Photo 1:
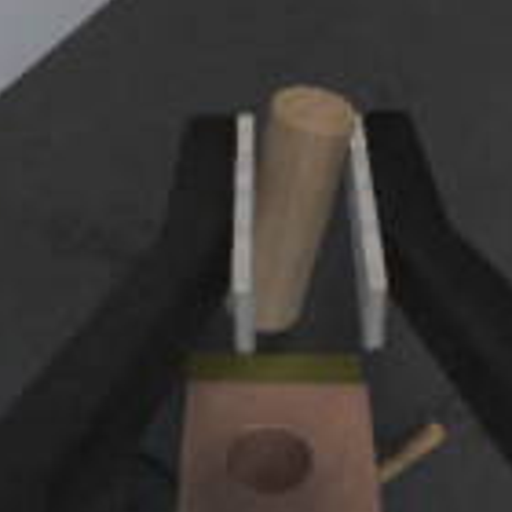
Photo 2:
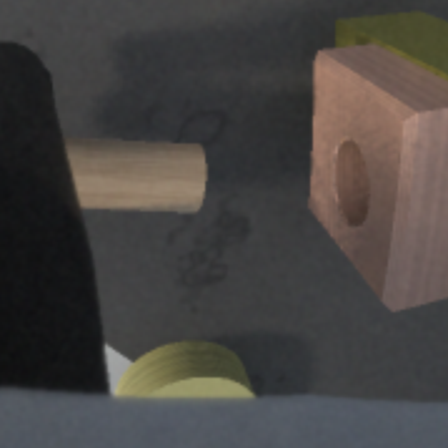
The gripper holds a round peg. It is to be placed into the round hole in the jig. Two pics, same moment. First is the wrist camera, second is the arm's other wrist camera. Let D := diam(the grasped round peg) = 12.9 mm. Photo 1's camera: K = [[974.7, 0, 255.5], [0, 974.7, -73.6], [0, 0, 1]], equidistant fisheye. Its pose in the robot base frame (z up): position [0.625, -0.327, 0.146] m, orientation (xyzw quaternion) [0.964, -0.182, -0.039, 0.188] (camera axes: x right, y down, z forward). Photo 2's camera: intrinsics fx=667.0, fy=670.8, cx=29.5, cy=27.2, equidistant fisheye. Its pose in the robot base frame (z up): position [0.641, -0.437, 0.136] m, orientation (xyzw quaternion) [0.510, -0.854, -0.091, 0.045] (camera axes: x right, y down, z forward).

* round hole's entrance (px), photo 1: (269, 457)
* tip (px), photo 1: (262, 304)
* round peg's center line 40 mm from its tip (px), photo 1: (313, 115)
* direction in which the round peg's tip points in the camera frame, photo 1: [-0.19, 0.91, 0.37]
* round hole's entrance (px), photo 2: (349, 183)
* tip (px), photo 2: (196, 178)
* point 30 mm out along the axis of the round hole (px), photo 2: (184, 208)
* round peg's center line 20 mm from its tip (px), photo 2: (91, 173)
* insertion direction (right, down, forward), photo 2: [1.00, -0.09, -0.04]
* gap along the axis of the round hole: 24.6 mm
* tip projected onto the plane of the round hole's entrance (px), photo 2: (317, 161)
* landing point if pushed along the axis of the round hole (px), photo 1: (258, 395)

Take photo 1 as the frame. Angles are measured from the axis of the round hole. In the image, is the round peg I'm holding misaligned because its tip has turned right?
No

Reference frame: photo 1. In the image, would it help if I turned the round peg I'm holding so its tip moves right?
Yes

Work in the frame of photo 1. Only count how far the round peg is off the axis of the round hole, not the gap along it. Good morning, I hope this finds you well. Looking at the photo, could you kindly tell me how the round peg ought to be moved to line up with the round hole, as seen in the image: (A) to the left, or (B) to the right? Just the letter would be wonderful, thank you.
B

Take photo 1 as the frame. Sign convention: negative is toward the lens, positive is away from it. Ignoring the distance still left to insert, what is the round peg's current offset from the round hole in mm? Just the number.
14.8

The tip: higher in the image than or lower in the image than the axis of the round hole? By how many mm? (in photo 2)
higher, 5.0 mm
